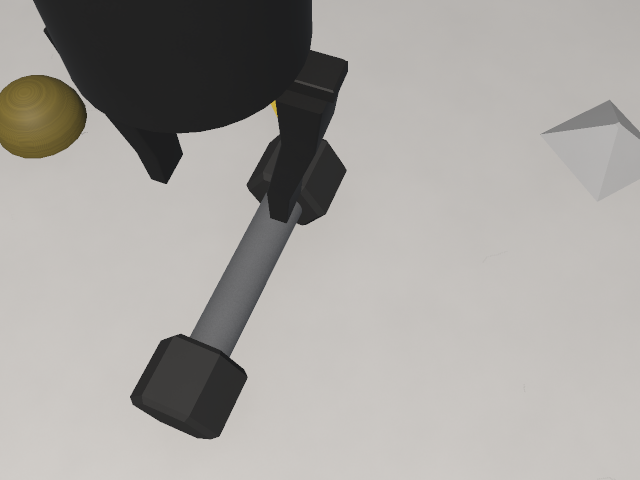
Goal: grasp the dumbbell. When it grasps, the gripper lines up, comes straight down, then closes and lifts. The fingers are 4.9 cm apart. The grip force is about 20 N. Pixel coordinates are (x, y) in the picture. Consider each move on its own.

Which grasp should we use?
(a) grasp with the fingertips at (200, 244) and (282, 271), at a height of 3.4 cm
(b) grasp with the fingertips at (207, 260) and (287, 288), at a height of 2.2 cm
(b)

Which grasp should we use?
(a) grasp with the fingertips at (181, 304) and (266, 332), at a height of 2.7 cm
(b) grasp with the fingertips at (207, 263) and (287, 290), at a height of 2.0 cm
(b)

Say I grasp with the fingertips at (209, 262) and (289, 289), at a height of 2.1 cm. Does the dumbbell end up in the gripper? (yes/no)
yes

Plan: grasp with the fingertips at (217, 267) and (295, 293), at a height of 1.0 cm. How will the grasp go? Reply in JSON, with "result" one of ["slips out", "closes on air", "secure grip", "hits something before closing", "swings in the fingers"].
{"result": "secure grip"}

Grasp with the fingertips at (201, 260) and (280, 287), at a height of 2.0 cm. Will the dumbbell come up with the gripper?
Yes
